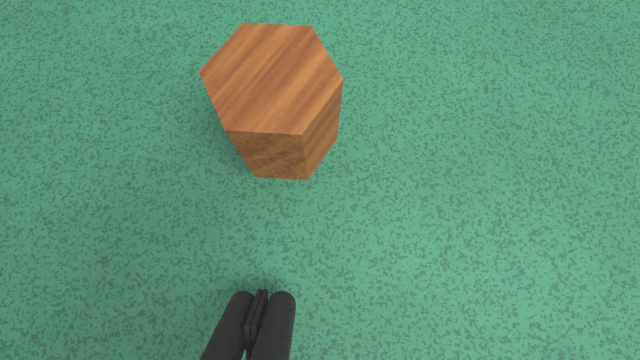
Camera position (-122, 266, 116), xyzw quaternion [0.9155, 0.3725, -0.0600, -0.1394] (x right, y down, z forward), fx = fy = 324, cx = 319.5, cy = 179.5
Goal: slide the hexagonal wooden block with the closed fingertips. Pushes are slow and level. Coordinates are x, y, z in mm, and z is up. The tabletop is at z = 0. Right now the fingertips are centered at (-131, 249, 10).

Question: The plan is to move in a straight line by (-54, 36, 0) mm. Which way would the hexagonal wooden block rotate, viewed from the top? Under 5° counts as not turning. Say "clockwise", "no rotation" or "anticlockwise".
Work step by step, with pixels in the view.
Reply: The push goes from (263, 303) to (237, 118).
In the view, it goes mostly up.
The center of mass is at (279, 111). Projected to the push's height, it's at (283, 125).
The push's line passes left of the center of mass.
Pushing up, left of the center of mass, turns it clockwise.
Answer: clockwise
